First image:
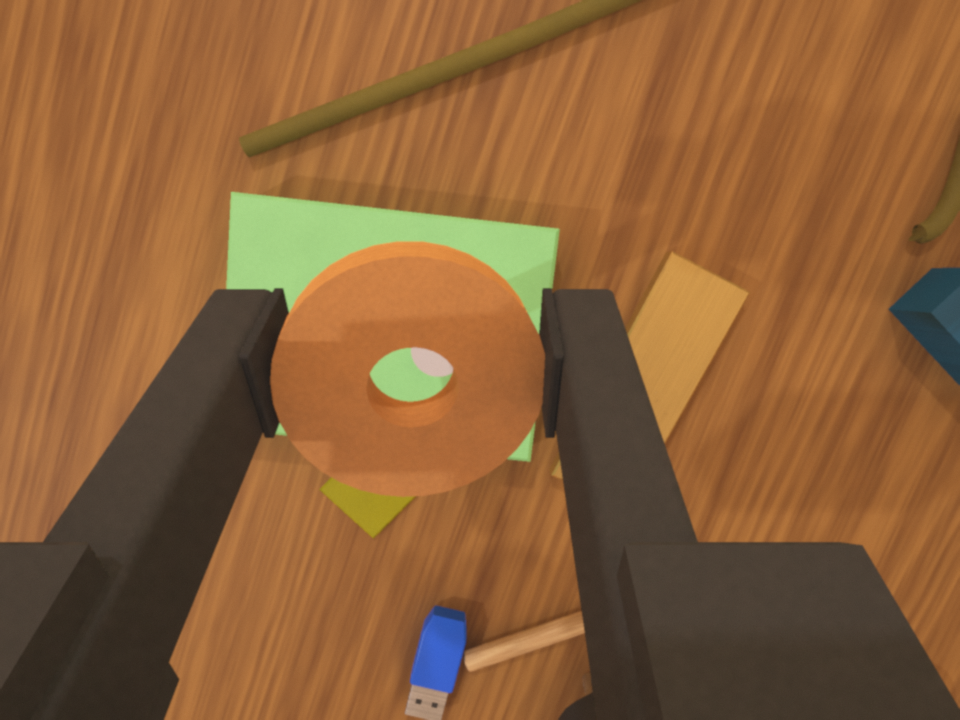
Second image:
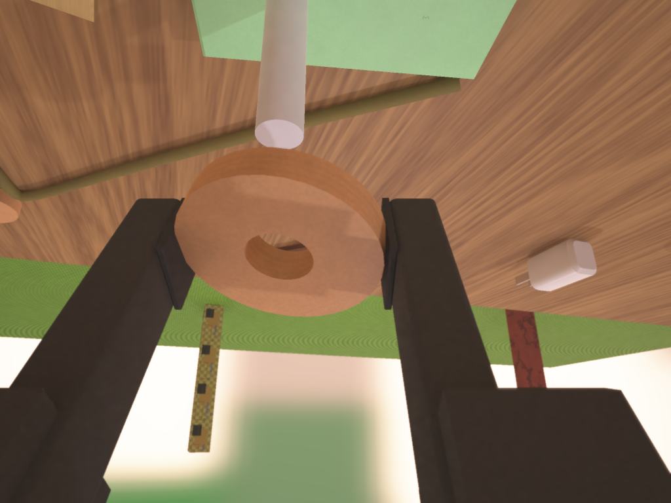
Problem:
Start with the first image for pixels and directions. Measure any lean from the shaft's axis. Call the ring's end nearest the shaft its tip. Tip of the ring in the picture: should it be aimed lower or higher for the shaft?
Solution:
lower

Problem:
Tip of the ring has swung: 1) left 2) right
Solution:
1

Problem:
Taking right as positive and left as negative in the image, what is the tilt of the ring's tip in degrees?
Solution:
-7°

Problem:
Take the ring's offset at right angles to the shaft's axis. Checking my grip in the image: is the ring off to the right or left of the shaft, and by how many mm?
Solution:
Left, 2.6 mm

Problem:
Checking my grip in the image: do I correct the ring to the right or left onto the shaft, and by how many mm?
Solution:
Right, 2.6 mm

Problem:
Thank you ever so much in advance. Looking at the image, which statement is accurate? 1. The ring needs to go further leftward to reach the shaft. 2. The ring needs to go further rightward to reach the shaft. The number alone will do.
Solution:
2
